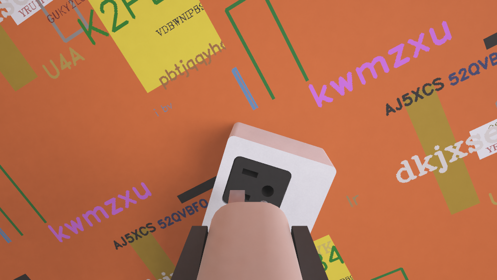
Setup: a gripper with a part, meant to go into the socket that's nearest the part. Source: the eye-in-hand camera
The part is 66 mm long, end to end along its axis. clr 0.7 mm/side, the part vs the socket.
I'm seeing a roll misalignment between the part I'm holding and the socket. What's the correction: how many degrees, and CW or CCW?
17° CW
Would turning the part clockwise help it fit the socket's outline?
Yes.
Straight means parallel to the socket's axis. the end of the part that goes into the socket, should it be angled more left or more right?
right
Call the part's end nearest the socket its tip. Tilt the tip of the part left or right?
Right
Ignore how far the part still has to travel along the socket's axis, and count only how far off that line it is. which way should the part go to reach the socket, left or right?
right
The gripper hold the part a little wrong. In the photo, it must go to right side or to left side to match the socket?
Right side
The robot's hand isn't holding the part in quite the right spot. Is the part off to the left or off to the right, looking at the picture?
It's off to the left.
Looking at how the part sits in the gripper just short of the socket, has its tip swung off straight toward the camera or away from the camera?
Its tip has swung 3° away from the camera.
